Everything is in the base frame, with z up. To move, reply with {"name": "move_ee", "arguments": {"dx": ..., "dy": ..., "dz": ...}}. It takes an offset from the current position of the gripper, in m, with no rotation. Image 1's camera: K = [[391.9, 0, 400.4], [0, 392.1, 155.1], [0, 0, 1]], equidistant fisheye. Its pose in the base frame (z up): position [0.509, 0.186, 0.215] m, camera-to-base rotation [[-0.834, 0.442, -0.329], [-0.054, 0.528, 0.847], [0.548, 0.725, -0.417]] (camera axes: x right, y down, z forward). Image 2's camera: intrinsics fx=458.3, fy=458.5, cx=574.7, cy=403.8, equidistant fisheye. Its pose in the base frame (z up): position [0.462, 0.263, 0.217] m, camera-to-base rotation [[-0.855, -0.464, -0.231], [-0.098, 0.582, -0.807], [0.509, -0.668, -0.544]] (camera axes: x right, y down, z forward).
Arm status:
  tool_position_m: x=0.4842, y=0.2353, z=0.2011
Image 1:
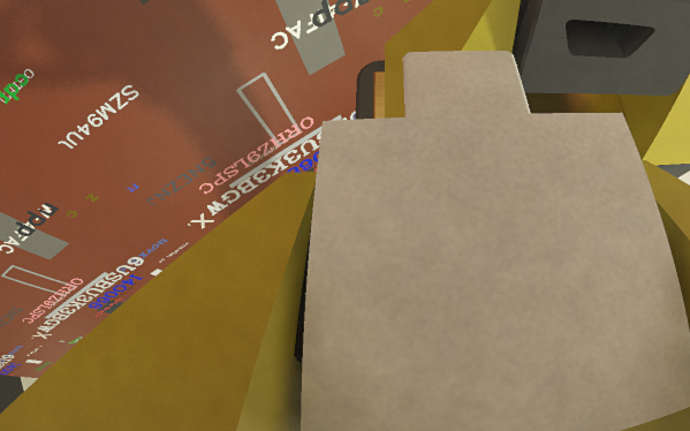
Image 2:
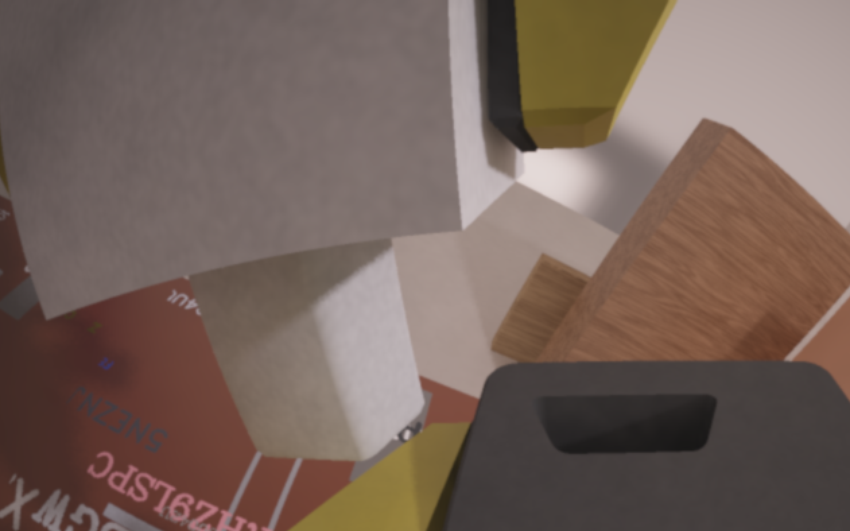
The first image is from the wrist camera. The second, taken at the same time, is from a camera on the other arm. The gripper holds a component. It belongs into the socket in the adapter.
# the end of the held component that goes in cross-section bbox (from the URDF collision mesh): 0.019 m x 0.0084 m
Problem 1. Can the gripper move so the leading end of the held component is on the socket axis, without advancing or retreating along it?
{"name": "move_ee", "arguments": {"dx": -0.0239, "dy": -0.0074, "dz": 0.0153}}
